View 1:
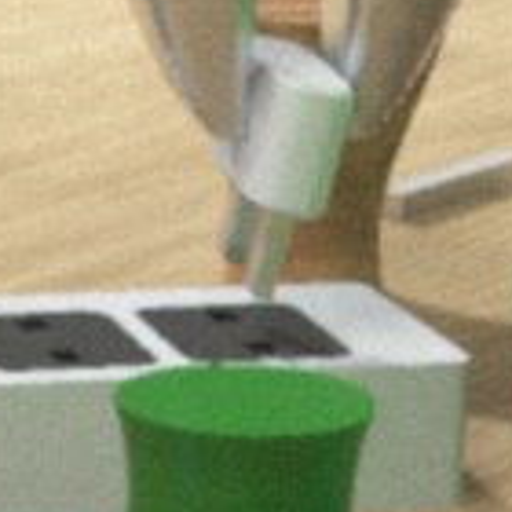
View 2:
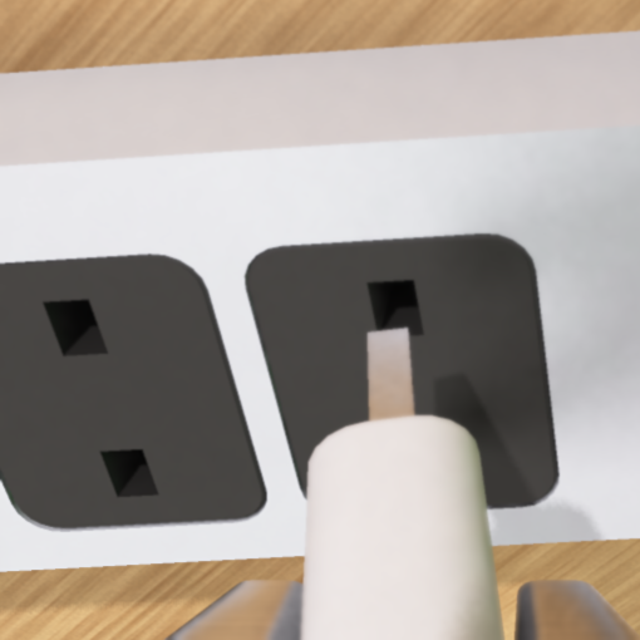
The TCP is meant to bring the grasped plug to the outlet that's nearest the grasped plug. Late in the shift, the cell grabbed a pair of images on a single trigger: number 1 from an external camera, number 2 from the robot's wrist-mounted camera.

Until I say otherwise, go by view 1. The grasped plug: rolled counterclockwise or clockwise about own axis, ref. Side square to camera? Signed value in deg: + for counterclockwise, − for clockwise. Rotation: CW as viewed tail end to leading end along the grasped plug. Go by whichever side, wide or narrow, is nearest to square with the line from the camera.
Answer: 18
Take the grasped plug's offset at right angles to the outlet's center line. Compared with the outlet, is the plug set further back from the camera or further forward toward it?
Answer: Further back
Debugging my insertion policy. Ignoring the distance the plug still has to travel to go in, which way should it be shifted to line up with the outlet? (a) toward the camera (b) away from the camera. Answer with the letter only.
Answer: a
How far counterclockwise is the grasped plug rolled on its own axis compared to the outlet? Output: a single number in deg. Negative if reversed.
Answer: -4
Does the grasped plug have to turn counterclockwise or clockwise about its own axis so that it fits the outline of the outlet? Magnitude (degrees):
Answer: 4° counterclockwise
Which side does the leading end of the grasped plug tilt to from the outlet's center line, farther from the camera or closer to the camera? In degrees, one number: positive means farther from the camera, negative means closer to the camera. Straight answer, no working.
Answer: 1
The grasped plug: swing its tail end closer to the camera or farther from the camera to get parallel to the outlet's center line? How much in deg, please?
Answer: 1° farther
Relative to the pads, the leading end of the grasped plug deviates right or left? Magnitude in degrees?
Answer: 11° left
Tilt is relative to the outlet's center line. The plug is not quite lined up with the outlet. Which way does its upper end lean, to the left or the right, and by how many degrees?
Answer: To the right, 11°
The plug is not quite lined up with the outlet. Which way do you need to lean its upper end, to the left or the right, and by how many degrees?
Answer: To the left, 11°
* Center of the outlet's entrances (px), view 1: (241, 331)
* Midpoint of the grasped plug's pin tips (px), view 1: (243, 275)
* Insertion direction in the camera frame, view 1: [-0.05, 0.99, 0.16]
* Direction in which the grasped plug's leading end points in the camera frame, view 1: [-0.24, 0.96, 0.17]
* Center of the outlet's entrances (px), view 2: (410, 386)
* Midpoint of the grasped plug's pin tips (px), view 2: (400, 428)
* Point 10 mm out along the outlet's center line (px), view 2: (397, 444)
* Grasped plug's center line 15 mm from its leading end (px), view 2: (406, 538)
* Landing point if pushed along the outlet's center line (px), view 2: (413, 371)
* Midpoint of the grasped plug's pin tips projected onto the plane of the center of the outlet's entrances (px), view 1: (241, 328)
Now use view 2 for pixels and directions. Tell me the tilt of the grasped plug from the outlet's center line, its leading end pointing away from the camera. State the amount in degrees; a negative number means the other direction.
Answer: -1
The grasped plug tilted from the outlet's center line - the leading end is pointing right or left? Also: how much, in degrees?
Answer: 11° left
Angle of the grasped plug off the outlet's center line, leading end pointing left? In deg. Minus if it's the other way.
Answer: 11
